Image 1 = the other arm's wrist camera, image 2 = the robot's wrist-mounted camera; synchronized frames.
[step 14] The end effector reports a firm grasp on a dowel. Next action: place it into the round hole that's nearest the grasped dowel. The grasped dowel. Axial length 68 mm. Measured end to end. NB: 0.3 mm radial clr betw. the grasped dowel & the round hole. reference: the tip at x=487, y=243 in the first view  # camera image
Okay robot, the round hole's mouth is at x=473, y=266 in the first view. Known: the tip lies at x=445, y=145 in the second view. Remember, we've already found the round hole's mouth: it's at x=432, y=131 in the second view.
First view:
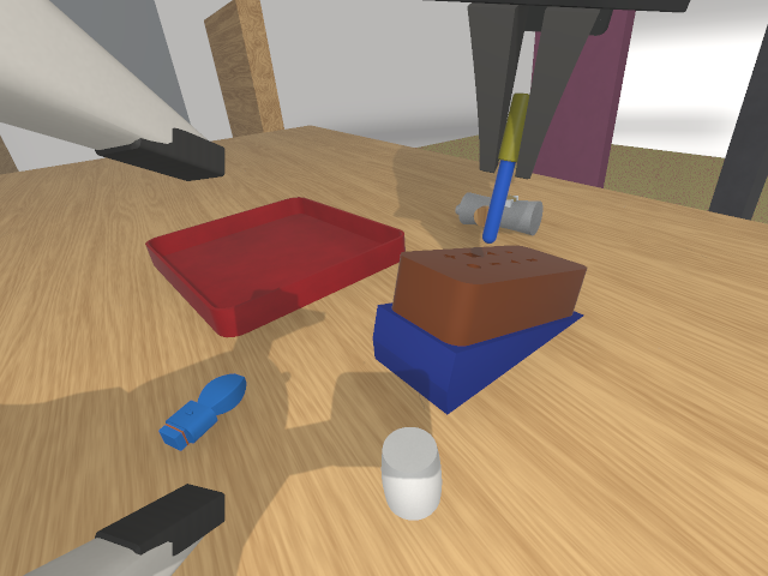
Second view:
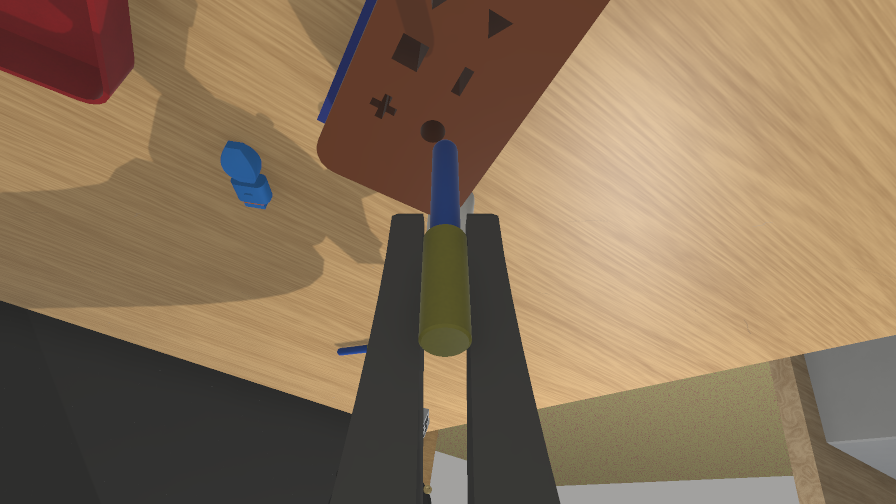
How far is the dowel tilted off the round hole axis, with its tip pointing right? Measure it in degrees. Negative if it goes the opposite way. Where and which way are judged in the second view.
-1

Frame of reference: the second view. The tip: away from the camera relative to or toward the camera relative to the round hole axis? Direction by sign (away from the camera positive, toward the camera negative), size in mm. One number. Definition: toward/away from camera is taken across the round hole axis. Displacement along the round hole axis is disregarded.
-2.5

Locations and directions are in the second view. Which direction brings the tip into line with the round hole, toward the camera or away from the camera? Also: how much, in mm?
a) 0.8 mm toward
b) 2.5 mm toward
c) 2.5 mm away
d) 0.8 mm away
c
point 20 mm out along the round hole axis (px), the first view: x=482, y=227
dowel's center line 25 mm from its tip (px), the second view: x=445, y=199
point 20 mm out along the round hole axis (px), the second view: x=430, y=167
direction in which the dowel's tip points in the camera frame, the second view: [0.00, -0.68, 0.73]
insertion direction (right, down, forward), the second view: [0.02, -0.67, 0.74]
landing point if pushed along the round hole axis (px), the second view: x=445, y=124
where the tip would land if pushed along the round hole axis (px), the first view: x=482, y=266
